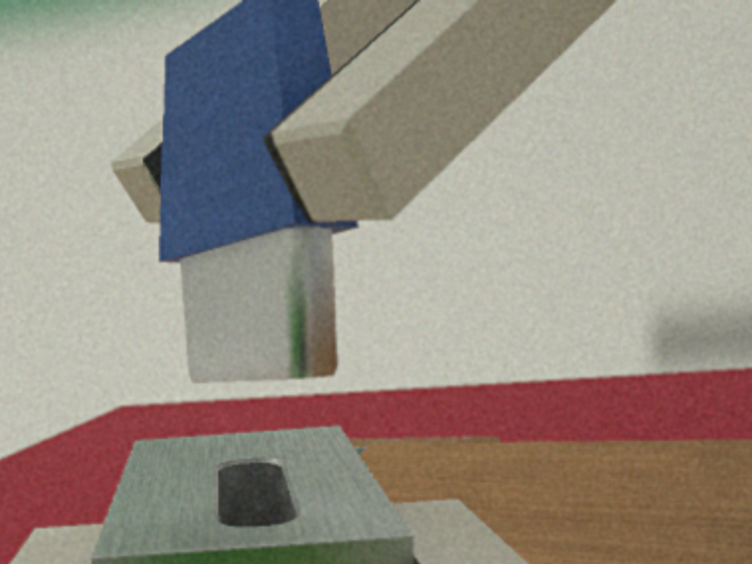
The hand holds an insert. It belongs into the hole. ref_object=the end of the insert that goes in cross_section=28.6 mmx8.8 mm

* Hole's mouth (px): [253, 487]
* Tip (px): [258, 379]
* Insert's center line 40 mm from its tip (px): [241, 100]
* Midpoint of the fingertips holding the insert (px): [217, 189]
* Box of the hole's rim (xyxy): [217, 457, 299, 527]
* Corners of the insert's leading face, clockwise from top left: [185, 383], [225, 380], [343, 375], [300, 379]
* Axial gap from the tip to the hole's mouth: 1.8 cm
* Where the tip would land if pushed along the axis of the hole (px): [264, 490]
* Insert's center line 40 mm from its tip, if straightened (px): [242, 87]
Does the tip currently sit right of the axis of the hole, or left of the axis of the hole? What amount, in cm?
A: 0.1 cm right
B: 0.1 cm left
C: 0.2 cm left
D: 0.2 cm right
D
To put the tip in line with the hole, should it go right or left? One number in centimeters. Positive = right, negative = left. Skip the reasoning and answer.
-0.2
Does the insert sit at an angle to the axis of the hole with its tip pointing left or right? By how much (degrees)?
0°
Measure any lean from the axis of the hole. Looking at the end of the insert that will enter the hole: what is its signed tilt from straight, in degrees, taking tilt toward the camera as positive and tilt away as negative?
9°
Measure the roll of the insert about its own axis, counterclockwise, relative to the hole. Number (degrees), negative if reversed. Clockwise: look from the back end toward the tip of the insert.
+38
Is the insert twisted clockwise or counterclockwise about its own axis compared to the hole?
Counterclockwise
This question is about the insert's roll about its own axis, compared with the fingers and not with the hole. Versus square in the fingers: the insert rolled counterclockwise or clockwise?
Counterclockwise
